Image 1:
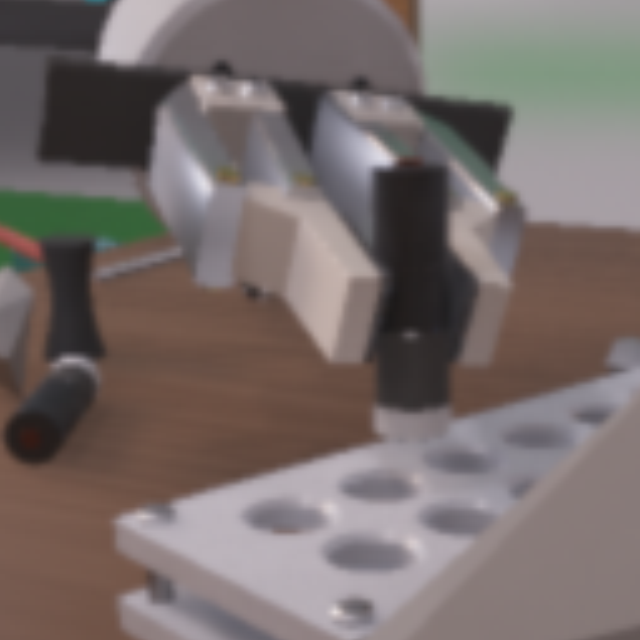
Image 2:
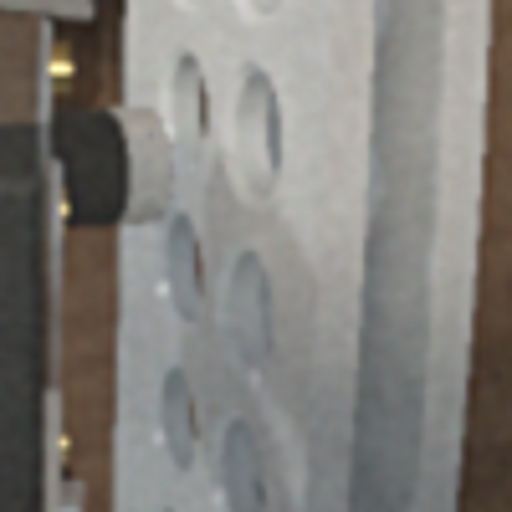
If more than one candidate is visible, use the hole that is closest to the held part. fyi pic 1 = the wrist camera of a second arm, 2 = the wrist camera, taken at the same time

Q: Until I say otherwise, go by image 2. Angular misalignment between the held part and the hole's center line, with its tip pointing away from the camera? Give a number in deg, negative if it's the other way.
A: 2
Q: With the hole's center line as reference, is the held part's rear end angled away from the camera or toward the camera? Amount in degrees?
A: Toward, 2°
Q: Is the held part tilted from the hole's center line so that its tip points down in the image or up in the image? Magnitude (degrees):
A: Up, 1°
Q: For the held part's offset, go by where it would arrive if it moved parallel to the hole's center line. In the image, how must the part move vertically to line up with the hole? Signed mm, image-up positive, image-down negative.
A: +3.1 mm
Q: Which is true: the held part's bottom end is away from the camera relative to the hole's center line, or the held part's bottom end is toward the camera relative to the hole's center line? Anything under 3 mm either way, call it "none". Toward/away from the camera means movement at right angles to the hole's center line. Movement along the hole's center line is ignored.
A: Away
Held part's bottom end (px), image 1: (413, 431)
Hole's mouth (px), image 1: (383, 485)
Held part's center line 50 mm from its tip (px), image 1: (410, 164)
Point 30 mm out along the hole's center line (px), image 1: (382, 333)
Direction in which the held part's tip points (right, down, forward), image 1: [0.01, 0.97, 0.23]
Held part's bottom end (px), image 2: (152, 164)
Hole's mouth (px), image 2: (250, 135)
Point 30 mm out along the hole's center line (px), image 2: (11, 143)
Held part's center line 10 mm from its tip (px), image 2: (74, 169)
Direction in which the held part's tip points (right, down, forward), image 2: [0.94, 0.00, 0.35]
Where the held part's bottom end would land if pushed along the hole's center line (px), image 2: (234, 161)
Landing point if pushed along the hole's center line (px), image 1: (413, 486)
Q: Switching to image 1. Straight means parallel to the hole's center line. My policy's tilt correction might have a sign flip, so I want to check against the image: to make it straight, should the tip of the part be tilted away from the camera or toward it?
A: The tip should be tilted away from the camera.
